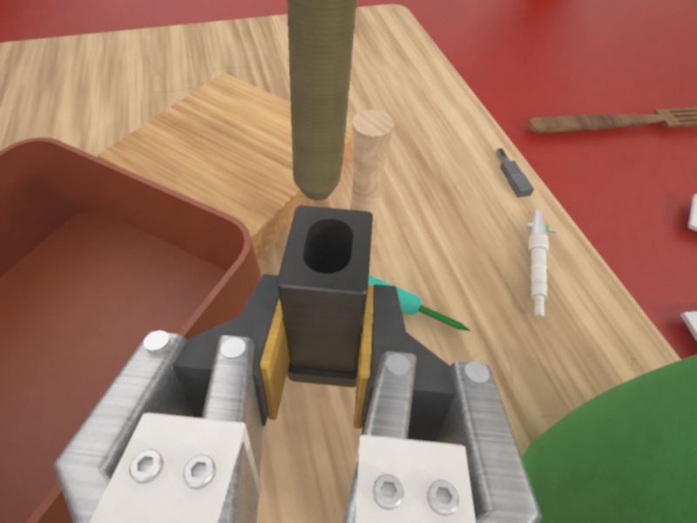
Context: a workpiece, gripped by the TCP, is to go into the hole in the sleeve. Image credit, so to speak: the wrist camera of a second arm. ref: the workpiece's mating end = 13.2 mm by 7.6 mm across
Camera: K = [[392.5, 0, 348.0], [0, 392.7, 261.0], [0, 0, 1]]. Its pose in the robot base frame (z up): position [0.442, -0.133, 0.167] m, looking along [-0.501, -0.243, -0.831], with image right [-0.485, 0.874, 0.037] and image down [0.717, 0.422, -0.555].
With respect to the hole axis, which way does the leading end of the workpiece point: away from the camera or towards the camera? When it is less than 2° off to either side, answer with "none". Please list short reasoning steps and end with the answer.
If it were straight, the workpiece would be seen about 50° from end-on
It's seen about 51° from end-on
Its back end leans 51 - 50 = 1° away from the camera, so its leading end points towards the camera
Answer: none
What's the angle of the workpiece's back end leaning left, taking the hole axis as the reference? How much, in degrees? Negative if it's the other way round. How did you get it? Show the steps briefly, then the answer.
Leading end at [318, 185]
20 mm back along its center line: [321, 68]
If it were straight, that would be at [315, 68]
The difference has a component of 6.0 px right
At about 7.45 px/mm, that's 6.0 / 7.45 = 0.8 mm
Its back end leans asin(0.8 / 20) = 2° that way, so its leading end points left
Answer: -2
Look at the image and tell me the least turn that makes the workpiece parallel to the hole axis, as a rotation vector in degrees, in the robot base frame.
[2, 1, 0]
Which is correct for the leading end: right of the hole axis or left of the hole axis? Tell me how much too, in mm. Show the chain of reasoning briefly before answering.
Leading end at [318, 185], hole at [328, 244]
Gap along the axis ≈ 17.6 mm
Pushed straight in, it lands at [320, 251]
Its miss has a component of 8.7 px left
Scale that way ≈ 4.77 px/mm
Offset = 8.7 / 4.77 = 1.8 mm
Answer: Left, 1.8 mm
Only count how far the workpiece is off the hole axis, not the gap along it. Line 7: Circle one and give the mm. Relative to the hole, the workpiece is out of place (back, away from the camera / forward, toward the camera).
Forward, toward the camera, 2.0 mm
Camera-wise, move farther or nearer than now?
Farther
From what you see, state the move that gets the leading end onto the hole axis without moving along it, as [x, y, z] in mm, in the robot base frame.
[-2.6, 0.5, -0.2]
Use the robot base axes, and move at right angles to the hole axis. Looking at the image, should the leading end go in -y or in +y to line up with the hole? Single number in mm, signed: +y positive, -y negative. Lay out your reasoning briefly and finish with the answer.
Move right ≈ 1.8 mm, along [-0.52, 0.85, -0.01]
Move away from the camera ≈ 2.0 mm, along [-0.85, -0.52, -0.10]
y: 1.8 × 0.85 + 2.0 × -0.52 = 0.5 mm
Answer: 0.5
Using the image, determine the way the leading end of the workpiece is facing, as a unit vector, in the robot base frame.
[0.11, 0.01, -0.99]
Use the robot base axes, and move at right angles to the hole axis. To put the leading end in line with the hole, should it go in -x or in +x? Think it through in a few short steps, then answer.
Move right ≈ 1.8 mm, along [-0.52, 0.85, -0.01]
Move away from the camera ≈ 2.0 mm, along [-0.85, -0.52, -0.10]
x: 1.8 × -0.52 + 2.0 × -0.85 = -2.6 mm
Answer: -x
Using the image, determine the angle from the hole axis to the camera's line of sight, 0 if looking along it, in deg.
42°
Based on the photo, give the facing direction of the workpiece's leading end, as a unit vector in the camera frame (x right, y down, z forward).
[-0.08, 0.64, 0.77]
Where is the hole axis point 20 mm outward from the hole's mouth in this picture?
[328, 166]
